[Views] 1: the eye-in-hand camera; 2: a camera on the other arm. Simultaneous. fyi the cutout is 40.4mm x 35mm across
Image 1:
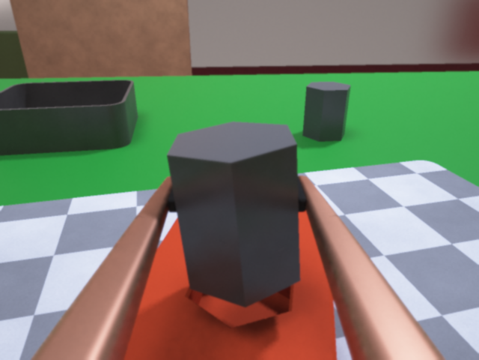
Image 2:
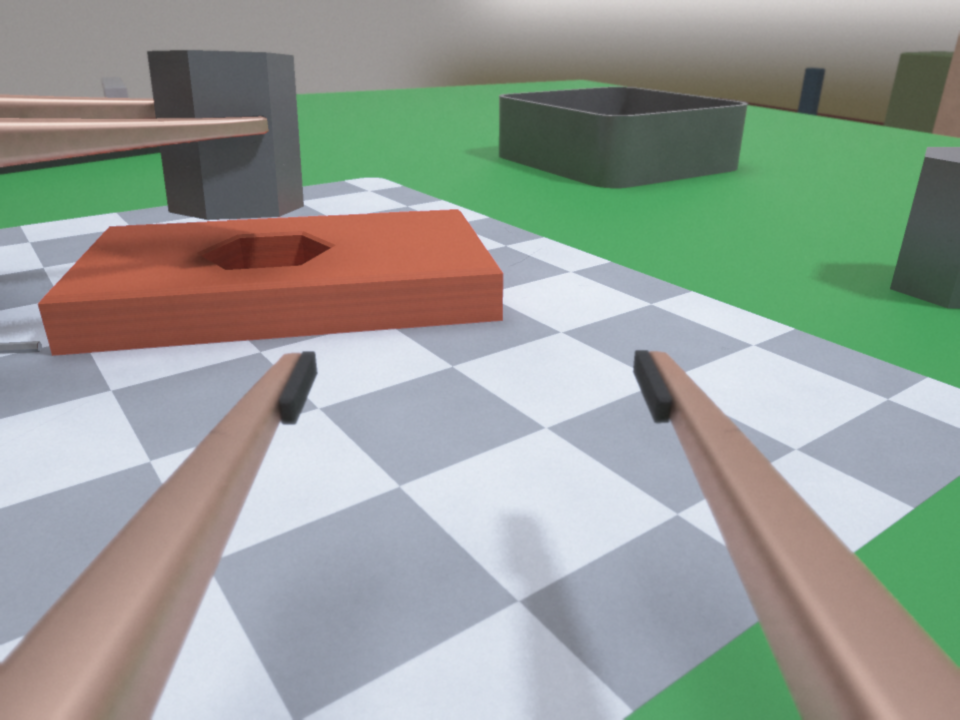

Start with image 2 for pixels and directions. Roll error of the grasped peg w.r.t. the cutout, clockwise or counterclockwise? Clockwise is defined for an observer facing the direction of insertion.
Counterclockwise
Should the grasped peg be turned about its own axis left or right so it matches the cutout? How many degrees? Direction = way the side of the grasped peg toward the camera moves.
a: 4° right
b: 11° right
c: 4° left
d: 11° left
d
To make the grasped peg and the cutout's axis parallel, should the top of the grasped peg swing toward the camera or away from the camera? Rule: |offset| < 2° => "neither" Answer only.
Toward
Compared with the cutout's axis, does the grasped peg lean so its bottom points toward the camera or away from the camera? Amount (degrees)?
Toward, 5°
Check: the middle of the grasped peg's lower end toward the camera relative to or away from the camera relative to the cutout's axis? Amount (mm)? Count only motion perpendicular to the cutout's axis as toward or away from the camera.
Toward, 1.0 mm
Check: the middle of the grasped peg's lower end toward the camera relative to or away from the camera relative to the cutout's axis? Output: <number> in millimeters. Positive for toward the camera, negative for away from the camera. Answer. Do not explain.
1.0
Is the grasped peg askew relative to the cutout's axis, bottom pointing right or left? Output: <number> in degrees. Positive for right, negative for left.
-2
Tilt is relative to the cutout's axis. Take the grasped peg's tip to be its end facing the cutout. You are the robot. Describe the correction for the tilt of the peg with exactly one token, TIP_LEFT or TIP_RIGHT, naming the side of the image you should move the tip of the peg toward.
TIP_RIGHT
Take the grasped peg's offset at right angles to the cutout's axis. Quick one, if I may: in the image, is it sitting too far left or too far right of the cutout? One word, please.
left
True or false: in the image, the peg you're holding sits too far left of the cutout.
True
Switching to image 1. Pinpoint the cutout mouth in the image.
(242, 282)
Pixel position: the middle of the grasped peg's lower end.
(244, 265)
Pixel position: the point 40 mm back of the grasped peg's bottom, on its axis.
(233, 151)
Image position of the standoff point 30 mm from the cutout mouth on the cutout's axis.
(242, 211)
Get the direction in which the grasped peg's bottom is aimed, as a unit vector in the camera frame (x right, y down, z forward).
[0.09, 0.92, 0.39]
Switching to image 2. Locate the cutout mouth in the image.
(267, 249)
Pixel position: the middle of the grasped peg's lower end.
(238, 209)
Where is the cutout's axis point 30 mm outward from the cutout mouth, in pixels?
(254, 151)
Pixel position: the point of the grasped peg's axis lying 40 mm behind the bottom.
(224, 67)
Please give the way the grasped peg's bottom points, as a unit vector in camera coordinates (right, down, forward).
[-0.02, 0.94, 0.35]
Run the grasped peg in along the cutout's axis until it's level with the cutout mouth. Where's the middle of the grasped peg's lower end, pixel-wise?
(244, 252)
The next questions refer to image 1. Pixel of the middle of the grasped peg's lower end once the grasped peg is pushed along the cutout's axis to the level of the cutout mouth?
(244, 296)
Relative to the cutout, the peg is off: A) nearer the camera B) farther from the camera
A
